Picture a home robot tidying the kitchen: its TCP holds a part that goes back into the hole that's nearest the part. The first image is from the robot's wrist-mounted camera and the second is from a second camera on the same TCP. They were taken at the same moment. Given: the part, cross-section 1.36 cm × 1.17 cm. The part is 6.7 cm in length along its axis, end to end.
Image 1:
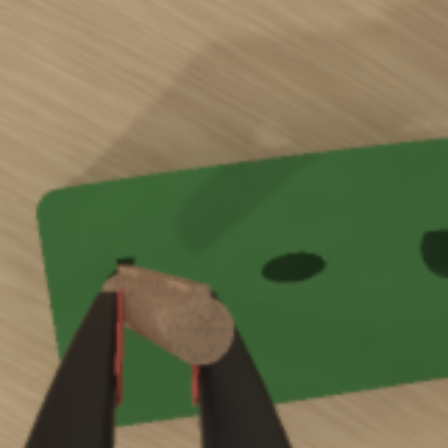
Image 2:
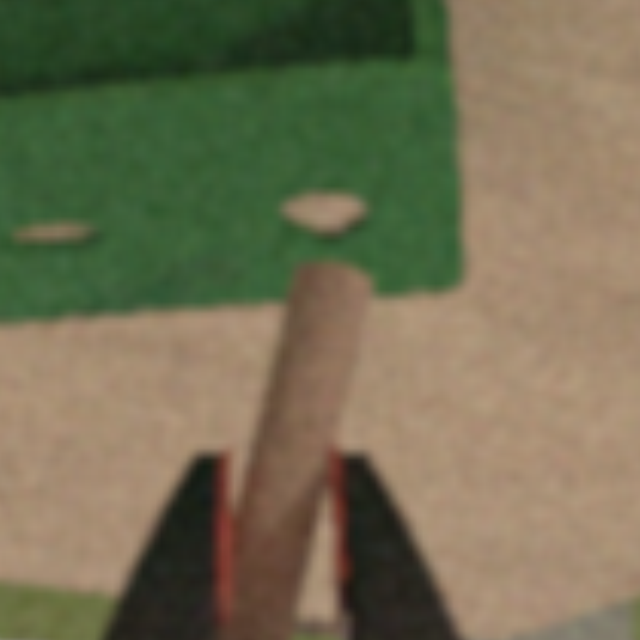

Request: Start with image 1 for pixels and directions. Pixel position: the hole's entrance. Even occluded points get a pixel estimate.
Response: [130, 291]
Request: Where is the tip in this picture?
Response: [124, 297]
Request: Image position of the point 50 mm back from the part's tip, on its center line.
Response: [176, 319]
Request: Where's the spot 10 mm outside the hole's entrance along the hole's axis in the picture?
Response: [128, 296]
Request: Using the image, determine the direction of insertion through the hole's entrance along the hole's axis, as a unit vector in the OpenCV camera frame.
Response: [-0.02, -0.17, 0.99]
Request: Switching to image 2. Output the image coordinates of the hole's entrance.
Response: [324, 217]
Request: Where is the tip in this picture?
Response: [333, 280]
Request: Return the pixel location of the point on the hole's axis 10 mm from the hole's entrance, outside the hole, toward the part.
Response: [325, 276]
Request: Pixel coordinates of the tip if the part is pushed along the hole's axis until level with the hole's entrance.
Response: [331, 216]
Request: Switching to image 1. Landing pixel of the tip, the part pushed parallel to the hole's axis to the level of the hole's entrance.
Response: [125, 292]
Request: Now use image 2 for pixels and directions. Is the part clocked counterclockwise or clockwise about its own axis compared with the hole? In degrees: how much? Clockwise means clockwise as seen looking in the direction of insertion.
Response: Clockwise, 8 degrees
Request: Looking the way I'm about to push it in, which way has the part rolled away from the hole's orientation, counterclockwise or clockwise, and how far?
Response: Clockwise, 8°.
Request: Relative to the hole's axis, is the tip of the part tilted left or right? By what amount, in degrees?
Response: Right, 13 degrees
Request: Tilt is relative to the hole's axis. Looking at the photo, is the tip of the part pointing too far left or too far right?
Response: It's pointing too far right.
